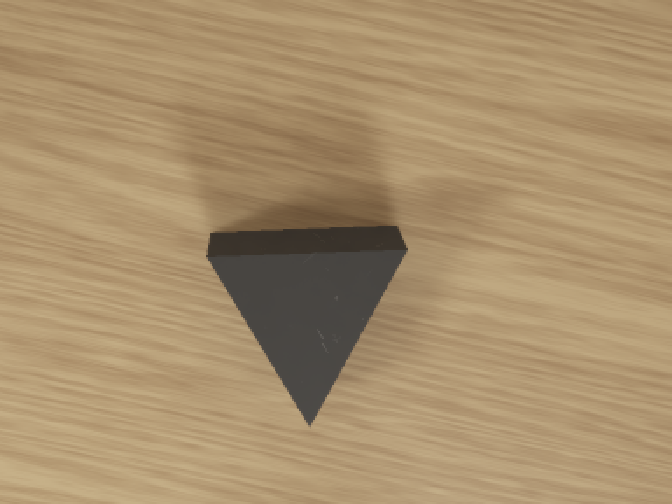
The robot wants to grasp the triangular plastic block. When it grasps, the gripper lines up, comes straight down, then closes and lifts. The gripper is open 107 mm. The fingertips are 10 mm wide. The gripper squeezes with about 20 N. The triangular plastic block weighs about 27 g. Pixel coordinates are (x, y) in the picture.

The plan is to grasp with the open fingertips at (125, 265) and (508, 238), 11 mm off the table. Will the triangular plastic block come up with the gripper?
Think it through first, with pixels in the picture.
Way in: clear.
The fingers overlap it by 9 mm from their tips.
Width at the pads: 53 mm
Once gripped, the pads press on it head-on.
Weight: about 27 g
Center of mass: (306, 300), 16 mm horizontally from the middle of where it's gripped
The pads can hold that.
Answer: Yes
